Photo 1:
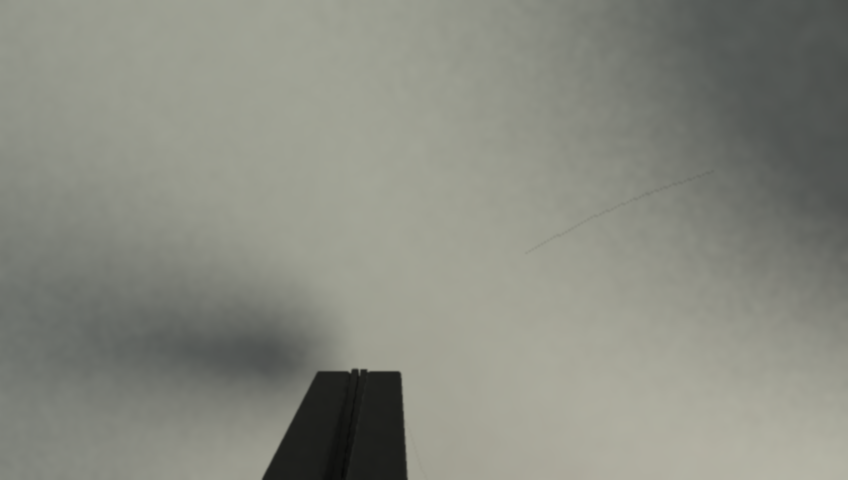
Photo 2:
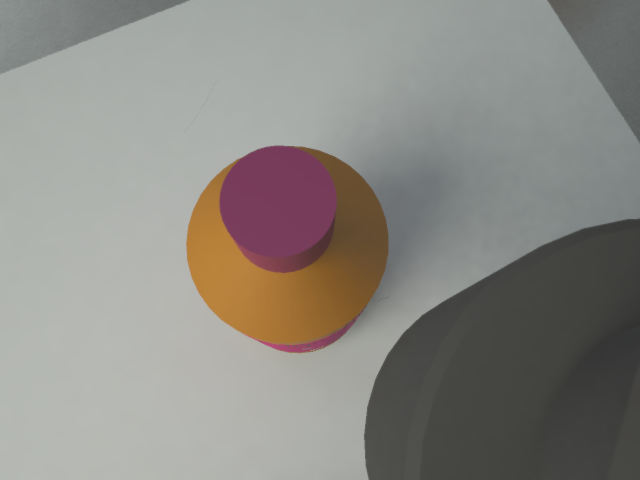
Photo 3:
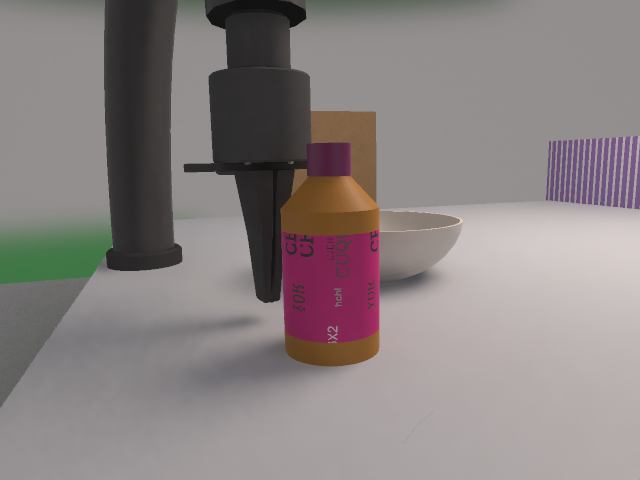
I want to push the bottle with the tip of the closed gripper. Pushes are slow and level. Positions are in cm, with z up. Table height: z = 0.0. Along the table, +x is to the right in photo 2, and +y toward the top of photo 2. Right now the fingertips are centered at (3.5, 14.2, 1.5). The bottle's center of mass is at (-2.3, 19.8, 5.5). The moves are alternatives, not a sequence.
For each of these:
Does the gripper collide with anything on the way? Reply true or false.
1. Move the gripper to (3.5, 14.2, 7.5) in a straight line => false
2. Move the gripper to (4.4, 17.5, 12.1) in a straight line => false
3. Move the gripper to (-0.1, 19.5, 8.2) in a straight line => true
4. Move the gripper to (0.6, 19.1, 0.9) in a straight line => true
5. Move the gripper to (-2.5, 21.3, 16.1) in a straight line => true
